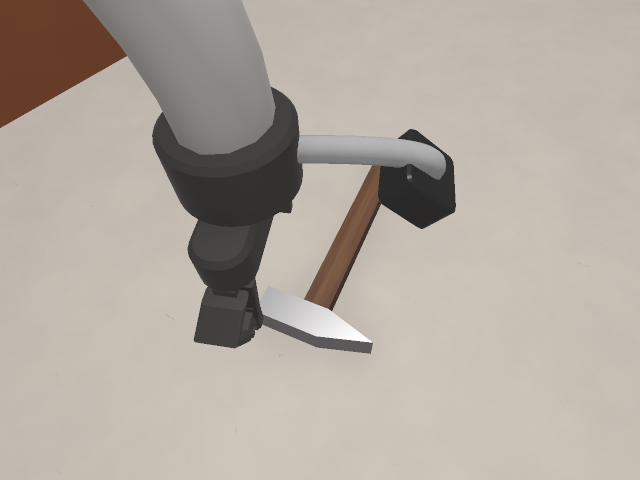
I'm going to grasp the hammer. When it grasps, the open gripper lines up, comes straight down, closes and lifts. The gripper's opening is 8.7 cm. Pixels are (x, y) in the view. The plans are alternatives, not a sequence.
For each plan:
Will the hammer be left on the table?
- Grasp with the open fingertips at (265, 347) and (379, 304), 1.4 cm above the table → No
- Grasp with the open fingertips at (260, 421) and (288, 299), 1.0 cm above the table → Yes
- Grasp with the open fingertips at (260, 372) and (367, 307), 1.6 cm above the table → No
